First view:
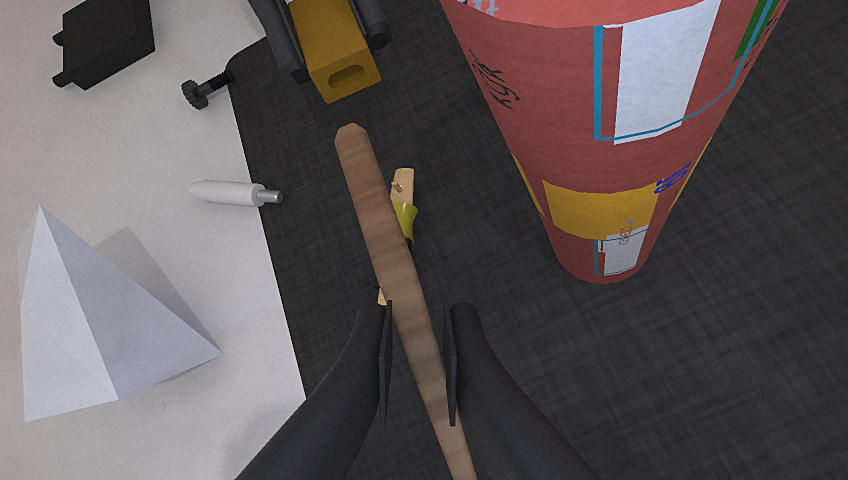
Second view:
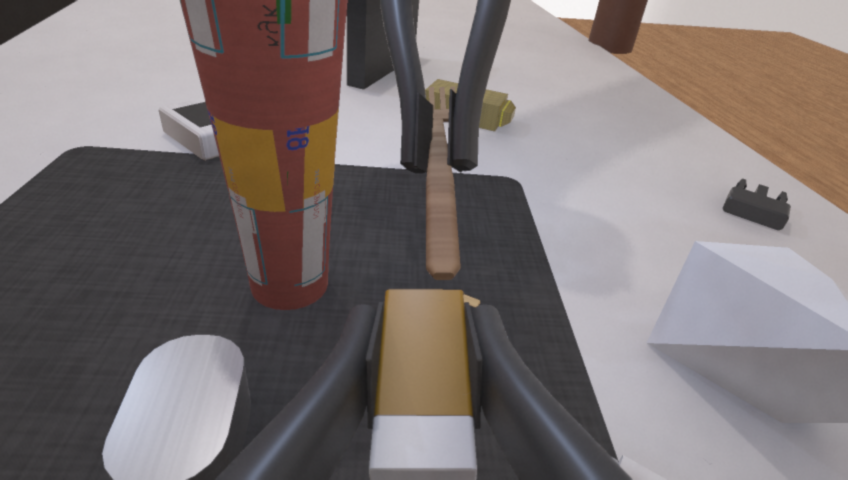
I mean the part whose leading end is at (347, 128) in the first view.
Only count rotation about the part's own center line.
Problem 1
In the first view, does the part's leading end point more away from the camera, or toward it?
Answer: Away

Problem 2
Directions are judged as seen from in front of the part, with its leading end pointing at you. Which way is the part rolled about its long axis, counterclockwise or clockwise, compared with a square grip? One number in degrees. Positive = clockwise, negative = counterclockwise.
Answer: +13
